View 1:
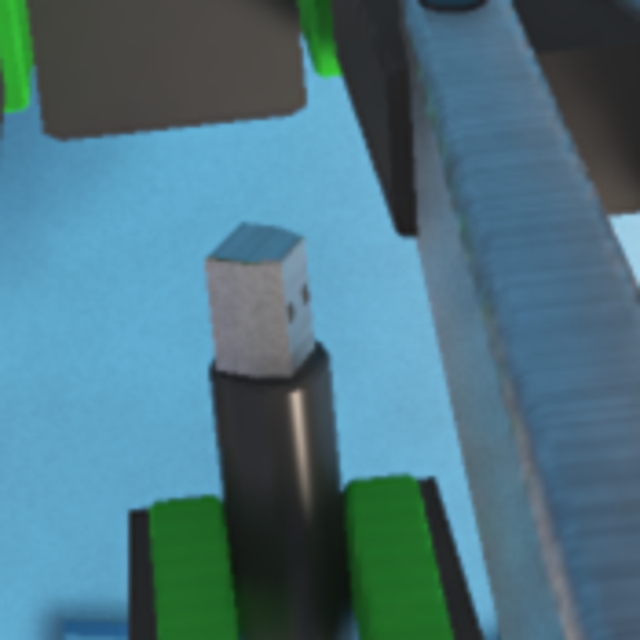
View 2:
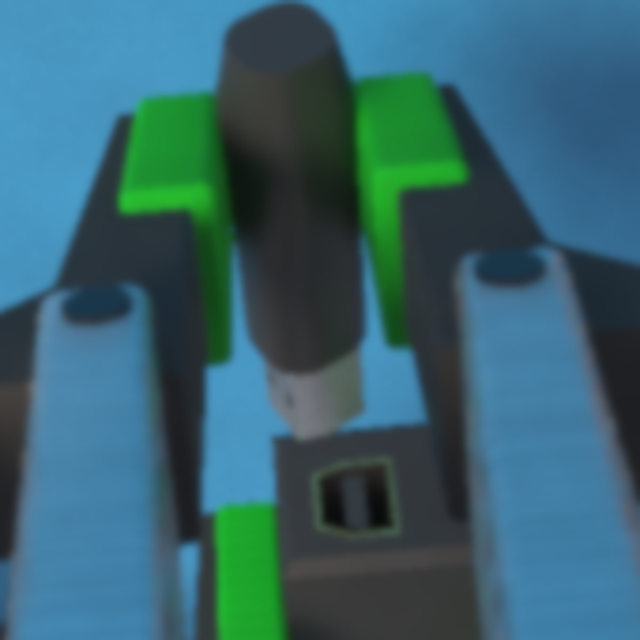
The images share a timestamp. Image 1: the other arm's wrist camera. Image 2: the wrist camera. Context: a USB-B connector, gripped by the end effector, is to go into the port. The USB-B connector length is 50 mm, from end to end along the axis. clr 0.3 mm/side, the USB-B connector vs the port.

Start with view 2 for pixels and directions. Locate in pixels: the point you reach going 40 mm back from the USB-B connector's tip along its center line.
(287, 123)
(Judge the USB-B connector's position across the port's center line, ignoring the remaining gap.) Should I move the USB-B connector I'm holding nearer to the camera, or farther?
I should move it nearer.
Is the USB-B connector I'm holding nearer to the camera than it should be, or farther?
It's farther than it should be.
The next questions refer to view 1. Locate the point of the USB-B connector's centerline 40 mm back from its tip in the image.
(294, 608)
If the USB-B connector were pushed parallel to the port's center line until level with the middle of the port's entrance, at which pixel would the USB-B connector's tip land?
(241, 89)
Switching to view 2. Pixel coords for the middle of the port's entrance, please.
(355, 498)
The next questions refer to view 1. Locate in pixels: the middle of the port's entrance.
(203, 98)
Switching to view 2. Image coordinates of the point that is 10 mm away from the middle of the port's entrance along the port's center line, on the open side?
(351, 444)
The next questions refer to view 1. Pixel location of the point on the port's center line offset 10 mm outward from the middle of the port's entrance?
(214, 199)
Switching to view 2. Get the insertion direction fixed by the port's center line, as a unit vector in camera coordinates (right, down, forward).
[0.08, 0.72, 0.69]
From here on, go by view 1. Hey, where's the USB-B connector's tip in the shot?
(257, 243)
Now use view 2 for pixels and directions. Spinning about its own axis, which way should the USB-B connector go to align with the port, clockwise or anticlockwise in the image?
It should go clockwise.
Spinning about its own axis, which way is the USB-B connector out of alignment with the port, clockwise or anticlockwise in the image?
It's out anticlockwise.
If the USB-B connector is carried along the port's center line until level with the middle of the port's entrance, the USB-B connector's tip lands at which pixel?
(321, 491)
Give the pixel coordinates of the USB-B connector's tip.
(313, 405)
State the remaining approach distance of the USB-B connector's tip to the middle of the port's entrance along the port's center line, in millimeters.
16 mm
